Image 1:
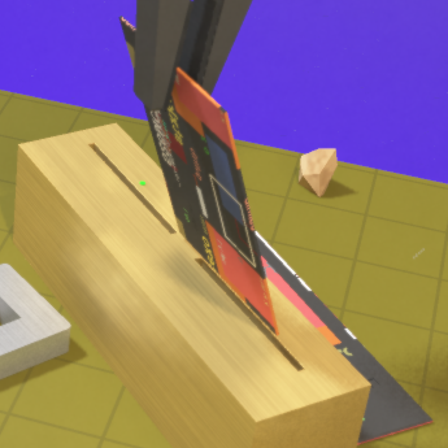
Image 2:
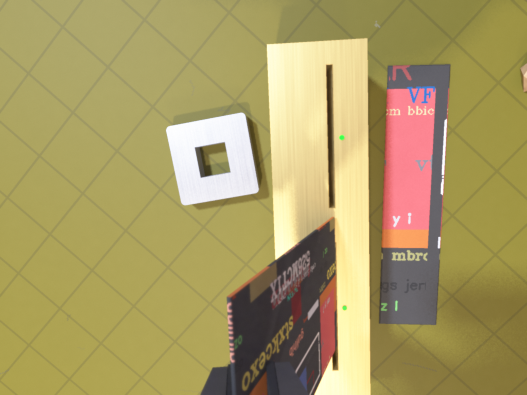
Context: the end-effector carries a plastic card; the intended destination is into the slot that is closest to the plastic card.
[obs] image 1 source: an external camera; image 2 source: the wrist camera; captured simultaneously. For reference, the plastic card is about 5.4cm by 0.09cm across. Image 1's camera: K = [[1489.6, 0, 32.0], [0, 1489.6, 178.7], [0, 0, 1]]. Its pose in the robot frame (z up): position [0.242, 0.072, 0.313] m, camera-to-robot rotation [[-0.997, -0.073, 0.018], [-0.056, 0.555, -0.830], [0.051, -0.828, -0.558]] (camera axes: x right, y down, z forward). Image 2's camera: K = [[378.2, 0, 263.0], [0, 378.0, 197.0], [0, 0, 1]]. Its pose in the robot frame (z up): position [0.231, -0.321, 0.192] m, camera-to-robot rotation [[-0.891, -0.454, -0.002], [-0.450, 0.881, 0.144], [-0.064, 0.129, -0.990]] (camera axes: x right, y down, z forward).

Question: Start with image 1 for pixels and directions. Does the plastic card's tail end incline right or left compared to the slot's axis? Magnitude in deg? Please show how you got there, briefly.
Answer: Leading end at (227, 281)
50 mm back along its center line: (195, 160)
If it were straight, that would be at (249, 139)
The difference has a component of 48.9 px left
At about 3.64 px/mm, that's 48.9 / 3.64 = 13.4 mm
Its tail end leans asin(13.4 / 50) = 16° that way, so its leading end points right
=> left, 16 degrees
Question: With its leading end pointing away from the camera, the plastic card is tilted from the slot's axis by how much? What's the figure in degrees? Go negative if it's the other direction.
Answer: 13
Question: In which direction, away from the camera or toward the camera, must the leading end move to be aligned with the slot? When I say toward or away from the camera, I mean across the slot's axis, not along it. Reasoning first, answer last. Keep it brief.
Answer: Image 1: leading end at (227, 281), slot at (247, 311)
Image 2: leading end at (334, 282), slot at (334, 308)
Let g be the gap along the axis, d the offset away from image 1's camera, and s the offset to the right in image 1
s ≈ -7.2 mm
In image 1 it looks 7.6 mm out along the axis: 0.79 g + 0.62 d + 0.01 s = 7.6
In image 2 it looks -9.5 mm out along the axis: 0.41 g - 0.56 d + 0.72 s = -9.5
Solving: g = 2.3 mm, d = 9.4 mm
=> toward
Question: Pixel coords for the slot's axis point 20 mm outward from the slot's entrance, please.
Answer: (256, 256)
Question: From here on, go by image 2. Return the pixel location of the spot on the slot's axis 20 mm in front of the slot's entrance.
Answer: (340, 331)
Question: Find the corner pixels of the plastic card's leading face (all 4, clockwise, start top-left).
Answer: (332, 220), (334, 220), (337, 342), (334, 342)
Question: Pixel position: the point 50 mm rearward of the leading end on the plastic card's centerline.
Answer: (294, 341)
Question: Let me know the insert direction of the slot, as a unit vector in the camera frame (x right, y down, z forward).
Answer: [0.06, -0.13, 0.99]
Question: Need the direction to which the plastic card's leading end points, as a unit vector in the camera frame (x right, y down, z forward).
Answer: [0.40, -0.13, 0.91]
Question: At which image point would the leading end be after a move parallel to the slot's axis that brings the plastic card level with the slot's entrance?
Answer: (334, 280)
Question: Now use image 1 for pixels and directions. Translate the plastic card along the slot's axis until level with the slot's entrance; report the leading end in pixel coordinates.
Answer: (226, 287)
